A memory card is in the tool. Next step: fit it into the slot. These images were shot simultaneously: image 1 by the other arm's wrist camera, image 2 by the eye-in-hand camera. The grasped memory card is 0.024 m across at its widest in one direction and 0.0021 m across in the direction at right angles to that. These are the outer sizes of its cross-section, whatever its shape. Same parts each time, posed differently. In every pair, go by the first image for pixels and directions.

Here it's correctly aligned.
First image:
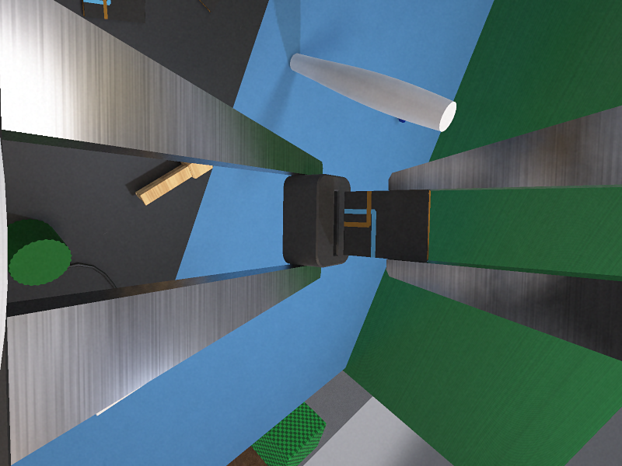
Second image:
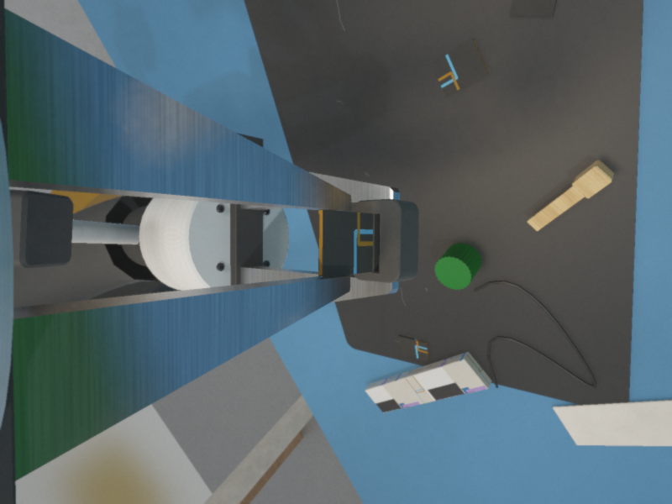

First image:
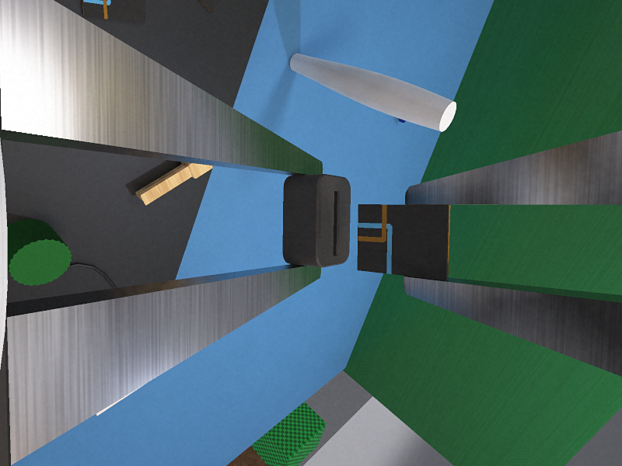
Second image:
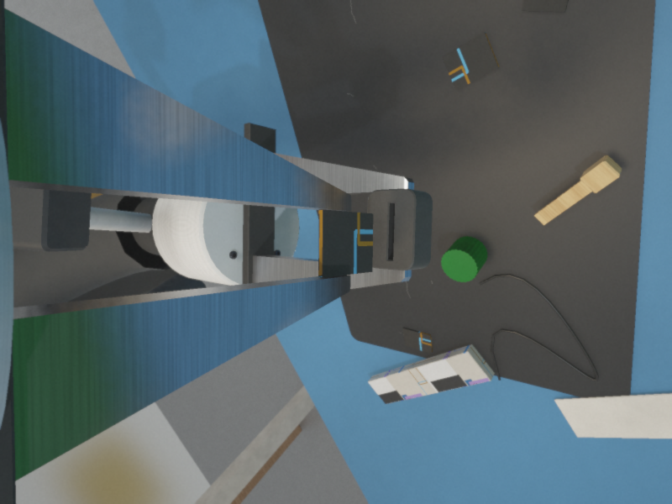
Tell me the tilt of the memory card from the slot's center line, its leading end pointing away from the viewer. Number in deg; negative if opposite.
0

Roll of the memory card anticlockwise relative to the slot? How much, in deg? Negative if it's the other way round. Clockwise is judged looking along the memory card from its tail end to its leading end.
1

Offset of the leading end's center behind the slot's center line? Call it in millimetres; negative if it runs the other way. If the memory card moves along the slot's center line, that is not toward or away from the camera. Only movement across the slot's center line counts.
-2.2

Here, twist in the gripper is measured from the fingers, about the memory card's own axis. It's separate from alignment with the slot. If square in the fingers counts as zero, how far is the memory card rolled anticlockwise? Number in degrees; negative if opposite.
0

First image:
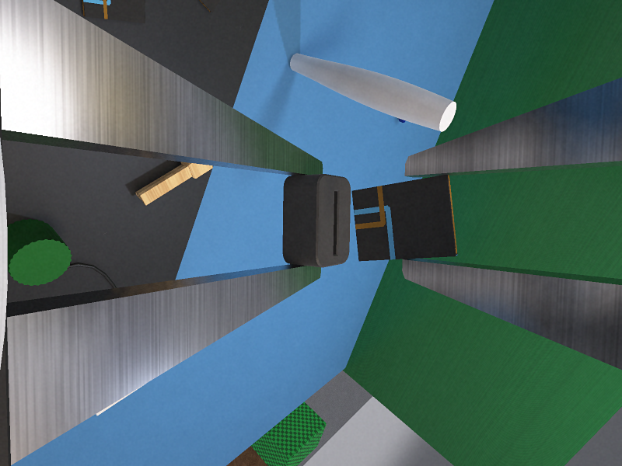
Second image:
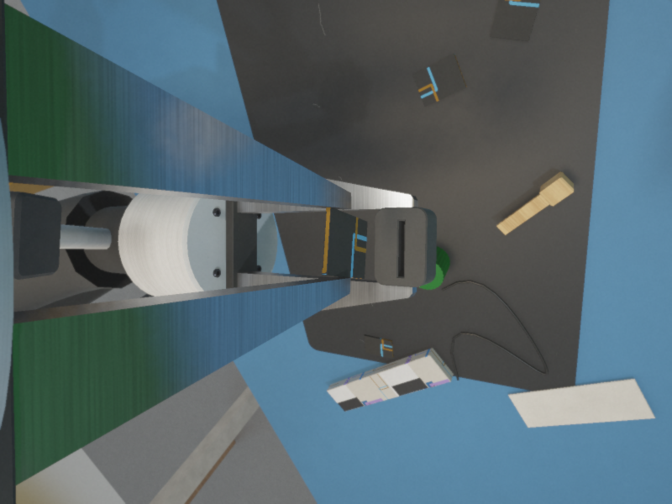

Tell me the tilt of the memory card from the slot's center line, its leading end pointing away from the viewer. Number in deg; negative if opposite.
0

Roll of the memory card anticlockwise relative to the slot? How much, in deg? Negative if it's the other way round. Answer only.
1

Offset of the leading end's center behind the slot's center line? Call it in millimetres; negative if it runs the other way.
-11.0

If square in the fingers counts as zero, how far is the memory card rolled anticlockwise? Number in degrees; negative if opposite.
1
